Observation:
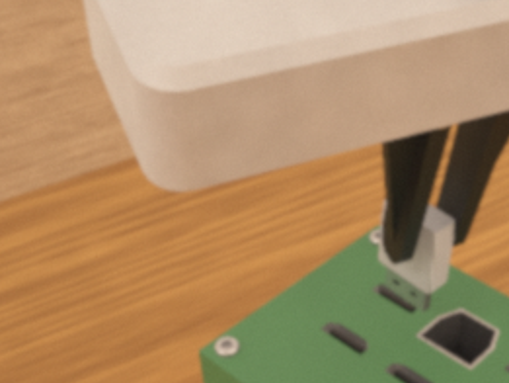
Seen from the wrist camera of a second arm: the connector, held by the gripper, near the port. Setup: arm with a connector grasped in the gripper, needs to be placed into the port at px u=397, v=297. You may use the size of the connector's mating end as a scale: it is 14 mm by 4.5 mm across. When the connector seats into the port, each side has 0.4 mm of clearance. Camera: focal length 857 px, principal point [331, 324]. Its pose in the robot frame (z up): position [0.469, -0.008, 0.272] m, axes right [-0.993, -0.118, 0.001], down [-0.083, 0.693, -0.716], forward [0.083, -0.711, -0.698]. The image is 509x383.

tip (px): [409, 295]
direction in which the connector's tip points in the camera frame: [-0.01, 0.68, 0.73]
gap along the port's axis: 8.1 mm
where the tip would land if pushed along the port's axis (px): [407, 317]
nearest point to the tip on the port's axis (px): [398, 275]
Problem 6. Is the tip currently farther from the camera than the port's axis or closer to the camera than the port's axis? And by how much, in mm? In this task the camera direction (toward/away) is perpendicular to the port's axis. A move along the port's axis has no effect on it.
closer, 7.8 mm
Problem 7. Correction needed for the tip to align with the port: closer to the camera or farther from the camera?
farther
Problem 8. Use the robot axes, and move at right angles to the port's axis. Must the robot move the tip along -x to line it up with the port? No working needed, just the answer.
no
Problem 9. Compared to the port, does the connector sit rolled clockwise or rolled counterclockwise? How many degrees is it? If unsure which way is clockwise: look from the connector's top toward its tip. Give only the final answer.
clockwise, 3 deg
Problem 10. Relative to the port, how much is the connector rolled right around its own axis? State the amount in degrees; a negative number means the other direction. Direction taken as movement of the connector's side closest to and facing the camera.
-3
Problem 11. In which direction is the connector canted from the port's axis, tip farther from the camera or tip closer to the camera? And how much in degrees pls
farther, 3 deg
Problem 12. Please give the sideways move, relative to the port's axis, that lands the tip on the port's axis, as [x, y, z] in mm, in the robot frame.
[3.4, -7.8, 0.0]
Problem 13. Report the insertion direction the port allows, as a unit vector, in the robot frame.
[0.00, 0.00, -1.00]
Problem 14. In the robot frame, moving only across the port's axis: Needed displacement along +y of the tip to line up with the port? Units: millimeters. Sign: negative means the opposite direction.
-7.8
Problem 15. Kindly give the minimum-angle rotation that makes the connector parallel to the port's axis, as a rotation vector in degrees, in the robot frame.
[3, 1, 0]
